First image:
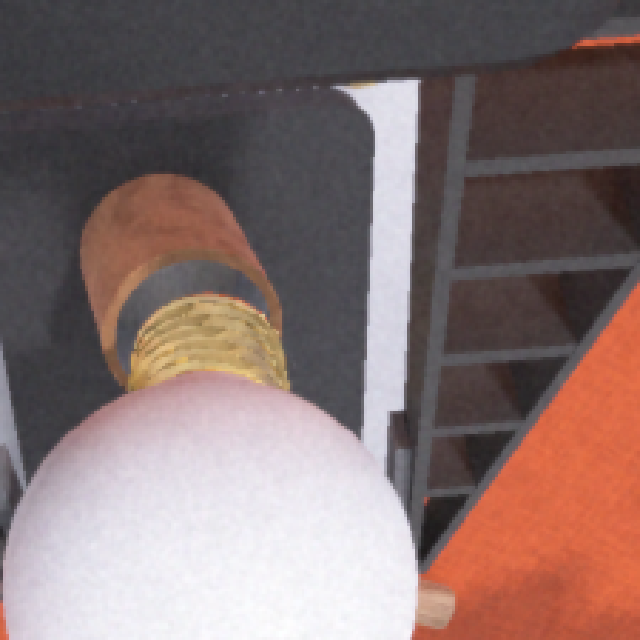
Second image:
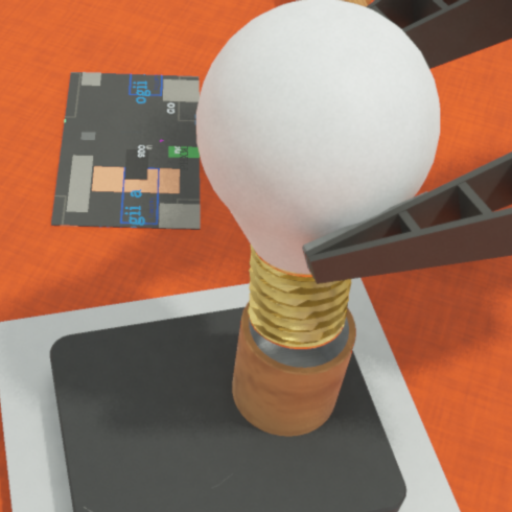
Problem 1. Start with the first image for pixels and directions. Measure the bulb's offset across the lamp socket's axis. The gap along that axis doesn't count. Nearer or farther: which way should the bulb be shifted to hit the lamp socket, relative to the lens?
Nearer

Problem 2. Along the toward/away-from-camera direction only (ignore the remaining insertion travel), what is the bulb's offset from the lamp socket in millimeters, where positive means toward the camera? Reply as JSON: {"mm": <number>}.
{"mm": -2.1}

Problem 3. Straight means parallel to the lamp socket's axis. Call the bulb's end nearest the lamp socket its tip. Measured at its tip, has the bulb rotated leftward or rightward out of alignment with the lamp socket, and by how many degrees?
Rightward, 10°
